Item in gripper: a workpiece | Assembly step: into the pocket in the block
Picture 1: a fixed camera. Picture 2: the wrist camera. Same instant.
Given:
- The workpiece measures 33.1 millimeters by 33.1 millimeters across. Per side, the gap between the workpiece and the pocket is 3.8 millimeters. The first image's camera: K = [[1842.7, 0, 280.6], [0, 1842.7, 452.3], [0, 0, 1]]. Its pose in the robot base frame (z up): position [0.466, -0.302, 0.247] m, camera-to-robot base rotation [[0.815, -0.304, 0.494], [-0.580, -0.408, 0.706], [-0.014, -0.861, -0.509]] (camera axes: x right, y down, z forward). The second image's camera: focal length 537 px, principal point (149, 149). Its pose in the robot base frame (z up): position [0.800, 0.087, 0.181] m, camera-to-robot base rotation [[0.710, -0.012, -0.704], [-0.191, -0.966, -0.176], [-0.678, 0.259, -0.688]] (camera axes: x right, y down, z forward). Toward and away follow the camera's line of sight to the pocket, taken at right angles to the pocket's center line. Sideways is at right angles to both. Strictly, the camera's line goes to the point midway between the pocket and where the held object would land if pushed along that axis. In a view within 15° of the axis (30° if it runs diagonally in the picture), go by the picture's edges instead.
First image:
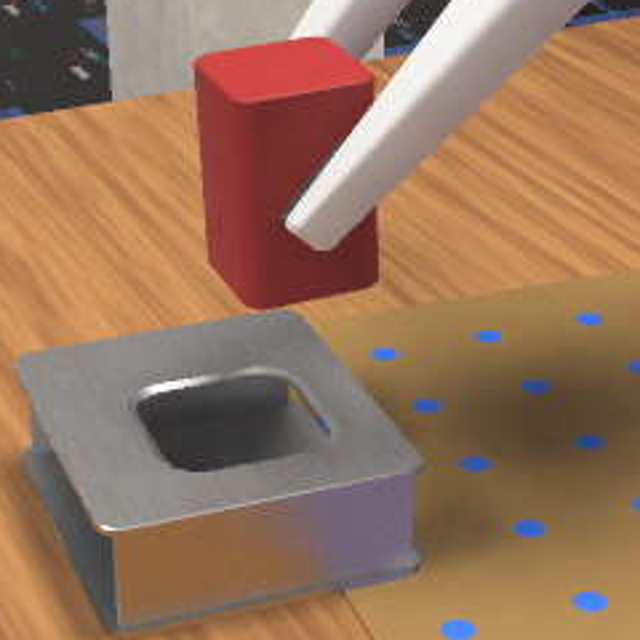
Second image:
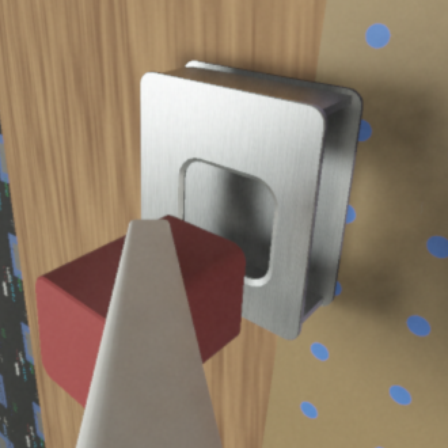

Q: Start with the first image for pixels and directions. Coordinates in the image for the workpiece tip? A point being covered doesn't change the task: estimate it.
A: (292, 271)
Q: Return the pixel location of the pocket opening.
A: (232, 417)
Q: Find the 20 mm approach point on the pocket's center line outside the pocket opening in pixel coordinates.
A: (230, 342)
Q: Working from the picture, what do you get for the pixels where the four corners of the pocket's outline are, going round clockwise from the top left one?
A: (127, 394), (282, 365), (342, 441), (176, 474)
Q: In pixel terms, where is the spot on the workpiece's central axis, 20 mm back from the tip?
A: (288, 192)
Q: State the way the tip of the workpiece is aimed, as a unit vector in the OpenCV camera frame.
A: [0.05, 0.86, 0.52]
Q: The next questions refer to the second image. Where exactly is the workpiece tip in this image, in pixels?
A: (200, 273)
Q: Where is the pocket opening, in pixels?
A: (223, 221)
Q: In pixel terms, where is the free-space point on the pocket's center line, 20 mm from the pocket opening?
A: (190, 241)
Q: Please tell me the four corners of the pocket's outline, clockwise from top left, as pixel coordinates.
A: (182, 157), (275, 187), (265, 288), (180, 248)
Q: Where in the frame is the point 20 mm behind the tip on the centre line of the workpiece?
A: (156, 301)
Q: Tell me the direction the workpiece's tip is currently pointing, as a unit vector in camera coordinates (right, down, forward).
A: [0.70, -0.25, 0.67]
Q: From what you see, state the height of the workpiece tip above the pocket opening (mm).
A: 34.9
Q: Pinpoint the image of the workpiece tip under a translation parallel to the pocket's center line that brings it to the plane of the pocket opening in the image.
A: (260, 233)
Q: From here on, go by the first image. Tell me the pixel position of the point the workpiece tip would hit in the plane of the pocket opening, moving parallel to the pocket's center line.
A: (293, 402)
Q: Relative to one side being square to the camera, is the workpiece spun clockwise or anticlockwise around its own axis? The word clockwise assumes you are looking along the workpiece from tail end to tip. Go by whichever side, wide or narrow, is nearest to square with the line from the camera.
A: Anticlockwise
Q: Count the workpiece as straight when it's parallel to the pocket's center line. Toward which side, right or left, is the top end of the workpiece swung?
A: left
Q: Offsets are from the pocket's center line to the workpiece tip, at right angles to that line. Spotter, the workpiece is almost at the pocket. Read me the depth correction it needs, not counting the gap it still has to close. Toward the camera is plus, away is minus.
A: +6.3 mm
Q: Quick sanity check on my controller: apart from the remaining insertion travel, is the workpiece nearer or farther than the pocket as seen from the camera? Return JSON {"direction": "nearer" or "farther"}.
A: {"direction": "farther"}
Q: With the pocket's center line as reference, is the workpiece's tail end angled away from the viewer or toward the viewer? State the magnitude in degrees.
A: 0.5 degrees toward
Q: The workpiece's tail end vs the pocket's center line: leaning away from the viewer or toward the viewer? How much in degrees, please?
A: 0.5 degrees toward
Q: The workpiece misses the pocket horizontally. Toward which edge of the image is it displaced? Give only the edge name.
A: right
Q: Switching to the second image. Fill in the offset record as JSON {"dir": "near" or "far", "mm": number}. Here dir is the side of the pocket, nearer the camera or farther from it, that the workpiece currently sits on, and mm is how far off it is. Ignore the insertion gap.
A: {"dir": "near", "mm": 12.0}
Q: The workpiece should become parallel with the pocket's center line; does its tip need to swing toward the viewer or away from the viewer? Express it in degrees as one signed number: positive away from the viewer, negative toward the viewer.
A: +1.2
